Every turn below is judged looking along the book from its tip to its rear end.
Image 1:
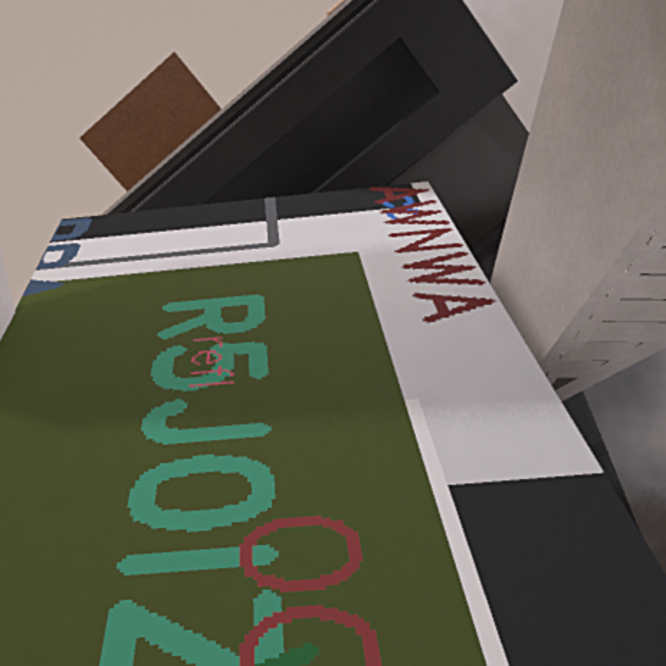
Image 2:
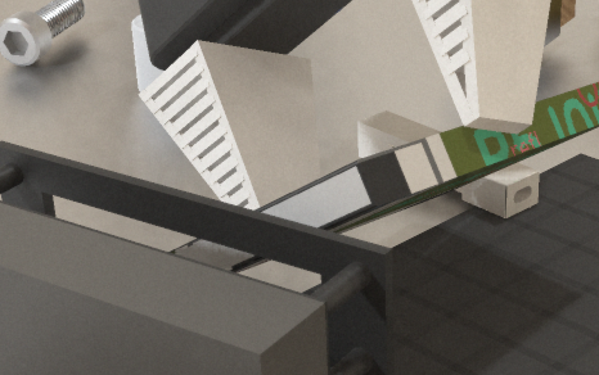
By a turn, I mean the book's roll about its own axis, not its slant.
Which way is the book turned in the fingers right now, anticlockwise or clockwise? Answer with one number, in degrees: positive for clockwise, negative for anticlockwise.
7

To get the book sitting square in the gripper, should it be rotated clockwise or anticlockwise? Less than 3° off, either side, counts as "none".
Anticlockwise
